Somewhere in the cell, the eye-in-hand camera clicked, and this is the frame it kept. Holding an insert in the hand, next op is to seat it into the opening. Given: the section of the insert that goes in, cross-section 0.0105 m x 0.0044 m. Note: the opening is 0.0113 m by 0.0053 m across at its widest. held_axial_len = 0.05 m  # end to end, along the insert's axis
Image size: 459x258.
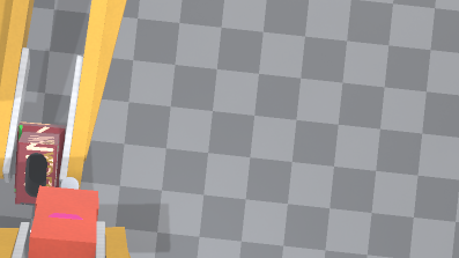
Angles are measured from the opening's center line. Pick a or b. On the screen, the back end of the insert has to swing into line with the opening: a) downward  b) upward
b

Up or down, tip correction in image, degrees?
Down 3.9°

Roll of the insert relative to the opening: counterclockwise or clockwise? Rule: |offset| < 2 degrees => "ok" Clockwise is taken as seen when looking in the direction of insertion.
ok

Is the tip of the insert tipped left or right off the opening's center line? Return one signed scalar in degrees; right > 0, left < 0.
1.2

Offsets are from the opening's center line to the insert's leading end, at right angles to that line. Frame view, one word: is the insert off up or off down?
down

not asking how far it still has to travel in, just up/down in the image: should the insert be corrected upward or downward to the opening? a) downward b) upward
b

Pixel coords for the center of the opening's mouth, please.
[35, 175]

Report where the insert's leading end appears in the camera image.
[68, 196]

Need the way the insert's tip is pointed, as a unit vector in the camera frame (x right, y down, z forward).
[0.01, -0.36, 0.93]

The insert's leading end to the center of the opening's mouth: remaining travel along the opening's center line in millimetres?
Unclear when looking along the axis: about 0 to 8 mm. A look from the side would settle it.

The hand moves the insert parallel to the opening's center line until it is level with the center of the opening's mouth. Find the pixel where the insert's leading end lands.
[69, 194]
